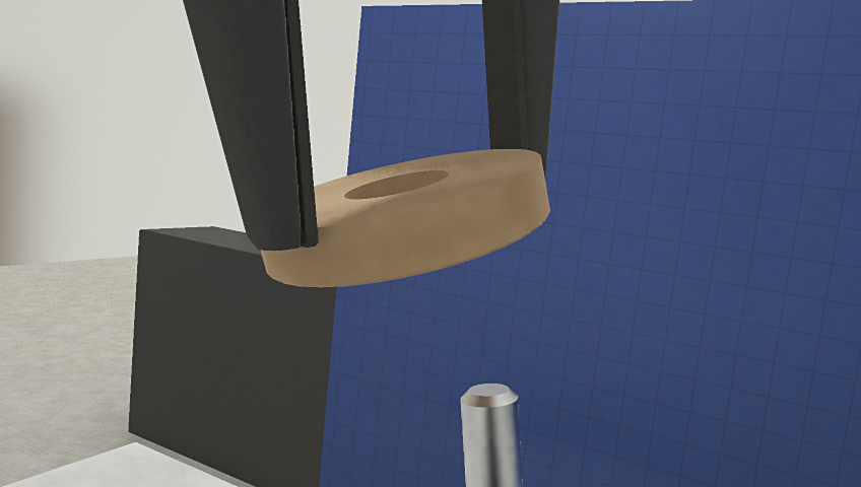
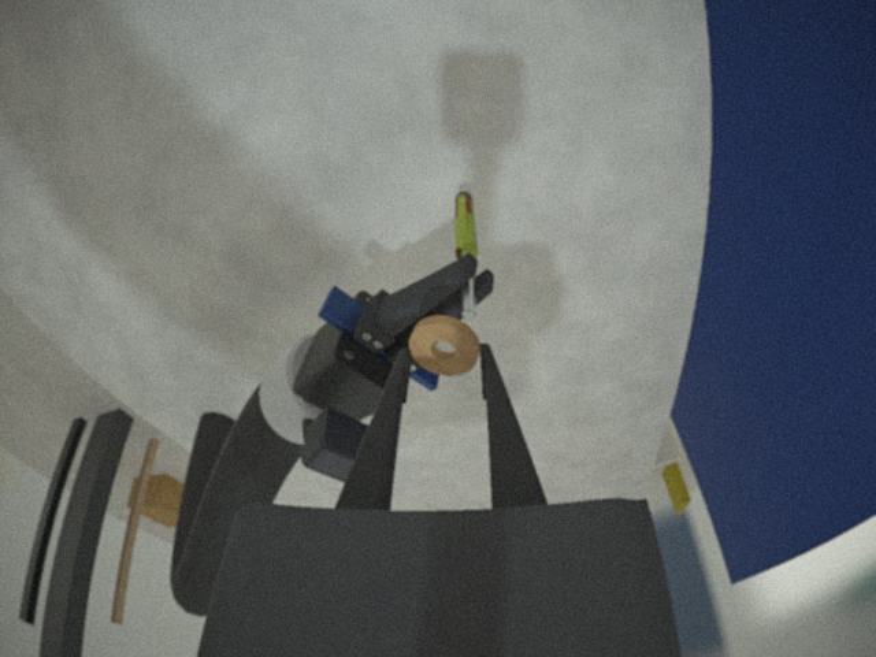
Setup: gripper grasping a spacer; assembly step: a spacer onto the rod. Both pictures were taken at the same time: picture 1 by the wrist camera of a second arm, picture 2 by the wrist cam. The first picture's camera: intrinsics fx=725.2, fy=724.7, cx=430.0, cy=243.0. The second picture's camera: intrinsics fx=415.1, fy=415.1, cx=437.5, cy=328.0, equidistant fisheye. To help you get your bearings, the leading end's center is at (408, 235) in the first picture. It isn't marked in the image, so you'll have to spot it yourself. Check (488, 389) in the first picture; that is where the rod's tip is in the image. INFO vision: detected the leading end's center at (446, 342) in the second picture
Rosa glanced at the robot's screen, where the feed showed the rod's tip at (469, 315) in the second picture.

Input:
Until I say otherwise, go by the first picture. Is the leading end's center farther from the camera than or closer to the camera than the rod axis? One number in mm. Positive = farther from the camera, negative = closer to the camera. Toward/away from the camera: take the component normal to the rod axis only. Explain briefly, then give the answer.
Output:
The first picture: leading end at (408, 235), rod at (488, 389)
The second picture: leading end at (446, 342), rod at (469, 315)
Let g be the gap along the axis, d the offset away from the first picture's camera, and s the offset to the right in the first picture
s ≈ -7.3 mm
In the first picture it looks 15.2 mm out along the axis: 0.95 g + 0.3 d + 0.01 s = 15.2
In the second picture it looks 10.5 mm out along the axis: 0.61 g - 0.56 d + 0.57 s = 10.5
Solving: g = 18.1 mm, d = -6.4 mm
Final answer: -6.4
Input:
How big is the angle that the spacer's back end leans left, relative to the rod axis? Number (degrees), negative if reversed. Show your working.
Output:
Leading end at (408, 235)
10 mm back along its center line: (385, 136)
If it were straight, that would be at (401, 133)
The difference has a component of 14.5 px left
At about 10.38 px/mm, that's 14.5 / 10.38 = 1.4 mm
Its back end leans asin(1.4 / 10) = 8° that way, so its leading end points right
Final answer: 8
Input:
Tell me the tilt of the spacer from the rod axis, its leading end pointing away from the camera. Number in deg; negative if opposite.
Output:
9
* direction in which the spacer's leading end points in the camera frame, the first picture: [0.21, 0.95, 0.25]
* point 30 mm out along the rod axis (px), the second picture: (471, 363)
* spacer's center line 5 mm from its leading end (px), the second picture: (443, 350)
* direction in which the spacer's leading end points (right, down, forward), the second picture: [0.24, -0.63, 0.74]
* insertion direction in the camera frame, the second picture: [0.04, -0.63, 0.78]
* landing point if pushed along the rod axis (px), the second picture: (447, 315)
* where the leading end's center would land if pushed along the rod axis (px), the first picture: (420, 413)
